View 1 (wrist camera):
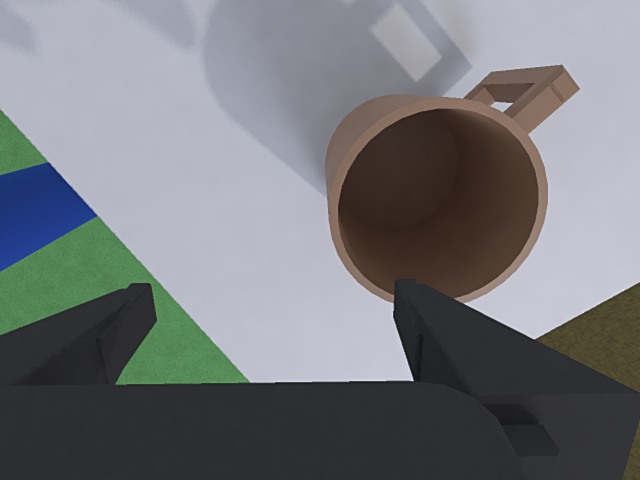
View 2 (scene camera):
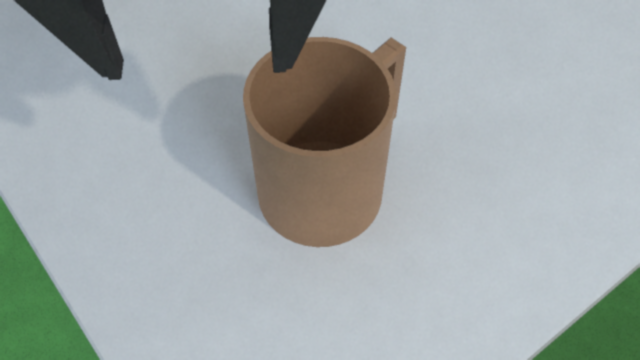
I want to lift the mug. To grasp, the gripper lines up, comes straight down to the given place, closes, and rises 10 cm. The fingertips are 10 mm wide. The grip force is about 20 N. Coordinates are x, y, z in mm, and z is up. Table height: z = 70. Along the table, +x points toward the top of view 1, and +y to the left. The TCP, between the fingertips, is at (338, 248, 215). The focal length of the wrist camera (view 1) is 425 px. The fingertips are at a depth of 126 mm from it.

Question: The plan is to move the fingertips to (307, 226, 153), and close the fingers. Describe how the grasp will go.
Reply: A finger hits the mug on the way in.

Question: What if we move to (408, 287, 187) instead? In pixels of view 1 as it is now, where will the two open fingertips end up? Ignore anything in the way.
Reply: (29, 56) and (262, 52)

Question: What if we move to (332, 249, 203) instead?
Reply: (166, 301) and (381, 298)

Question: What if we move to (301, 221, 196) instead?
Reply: (260, 369) and (453, 366)

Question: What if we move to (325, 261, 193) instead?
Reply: (146, 305) and (345, 302)
